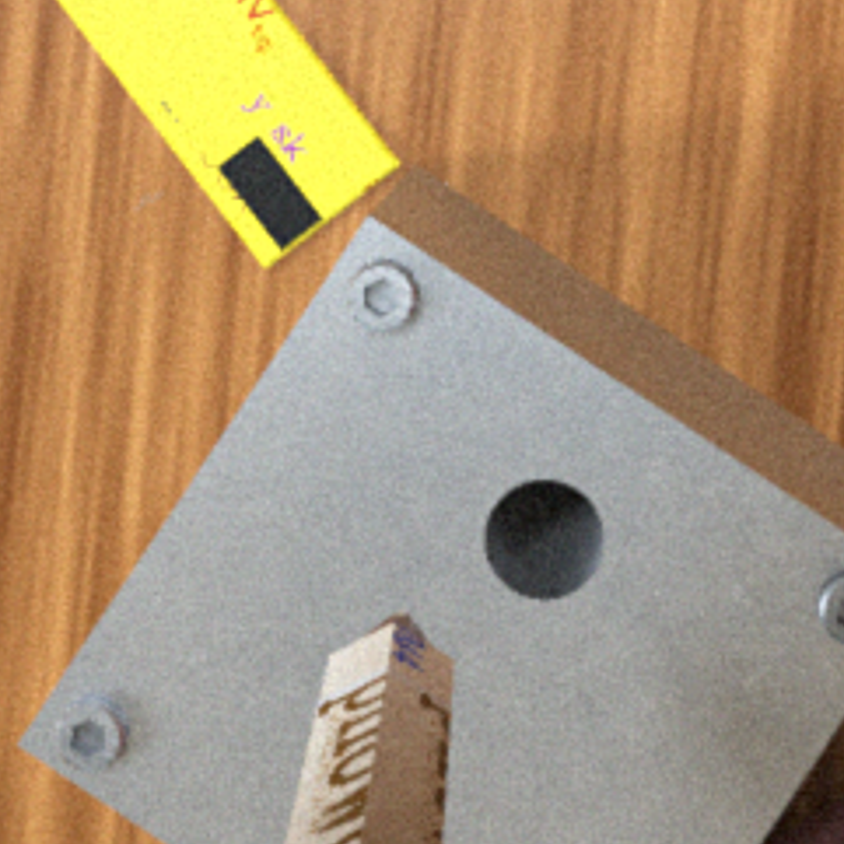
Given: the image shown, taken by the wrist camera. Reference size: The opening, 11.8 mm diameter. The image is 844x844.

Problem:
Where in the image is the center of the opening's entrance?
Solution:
(544, 539)

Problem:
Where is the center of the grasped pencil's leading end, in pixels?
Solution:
(401, 616)

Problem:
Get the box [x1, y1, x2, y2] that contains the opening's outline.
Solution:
[484, 479, 604, 599]

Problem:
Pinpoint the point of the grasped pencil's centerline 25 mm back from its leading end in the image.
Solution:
(368, 840)

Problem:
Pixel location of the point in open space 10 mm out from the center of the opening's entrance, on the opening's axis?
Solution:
(539, 576)

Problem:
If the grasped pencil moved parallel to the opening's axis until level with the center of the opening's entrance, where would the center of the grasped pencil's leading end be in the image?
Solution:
(495, 329)

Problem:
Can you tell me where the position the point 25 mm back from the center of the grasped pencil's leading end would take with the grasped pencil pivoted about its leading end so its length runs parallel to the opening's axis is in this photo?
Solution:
(328, 838)

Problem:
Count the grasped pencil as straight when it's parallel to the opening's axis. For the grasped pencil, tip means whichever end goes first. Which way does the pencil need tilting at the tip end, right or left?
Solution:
Right

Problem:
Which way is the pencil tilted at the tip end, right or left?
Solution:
Left

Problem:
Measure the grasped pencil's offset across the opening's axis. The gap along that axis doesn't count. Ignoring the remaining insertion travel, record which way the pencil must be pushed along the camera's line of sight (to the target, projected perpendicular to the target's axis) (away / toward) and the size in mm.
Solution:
Away, 19.2 mm
